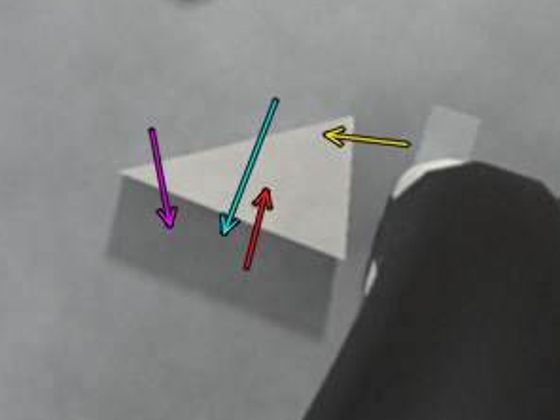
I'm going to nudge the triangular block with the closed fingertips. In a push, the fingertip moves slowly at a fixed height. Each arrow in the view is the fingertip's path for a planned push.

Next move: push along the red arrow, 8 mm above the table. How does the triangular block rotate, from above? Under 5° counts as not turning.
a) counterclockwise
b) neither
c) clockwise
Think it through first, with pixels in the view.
The push goes from (246, 267) to (266, 191).
In the view, it goes mostly up.
The center of mass is at (270, 183).
The push's line passes through the center of mass.
Pushing up, through the center of mass, slides it with almost no turn.
Answer: b
